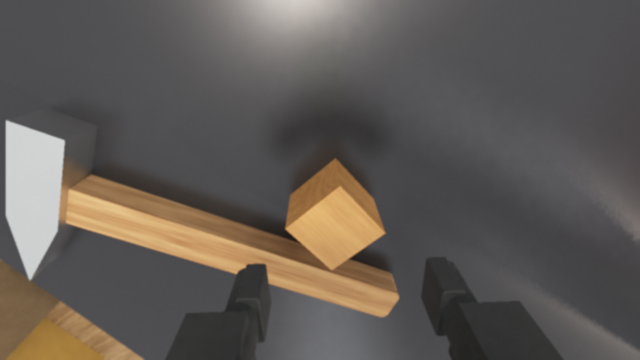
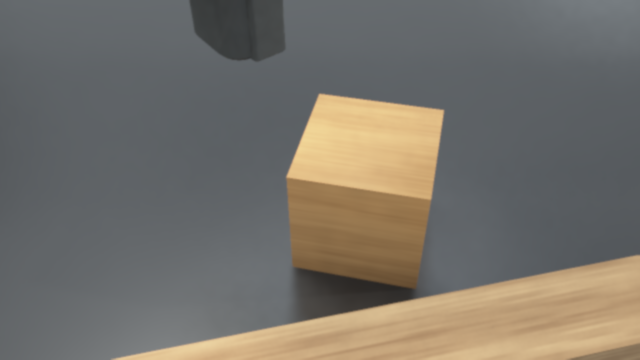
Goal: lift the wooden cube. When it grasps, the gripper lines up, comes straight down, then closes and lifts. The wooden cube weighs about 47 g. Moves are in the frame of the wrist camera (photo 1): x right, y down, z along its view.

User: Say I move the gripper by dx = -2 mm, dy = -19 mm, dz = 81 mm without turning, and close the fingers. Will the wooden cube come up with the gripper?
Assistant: Yes

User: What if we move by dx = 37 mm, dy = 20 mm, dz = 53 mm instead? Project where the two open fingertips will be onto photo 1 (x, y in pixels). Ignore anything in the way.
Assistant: (342, 288) and (455, 284)

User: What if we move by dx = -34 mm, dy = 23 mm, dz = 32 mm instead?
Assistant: (217, 306) and (343, 302)

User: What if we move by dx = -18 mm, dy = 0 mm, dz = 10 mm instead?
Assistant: (234, 277) and (378, 272)

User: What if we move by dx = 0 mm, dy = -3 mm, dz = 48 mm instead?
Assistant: (281, 253) and (397, 249)
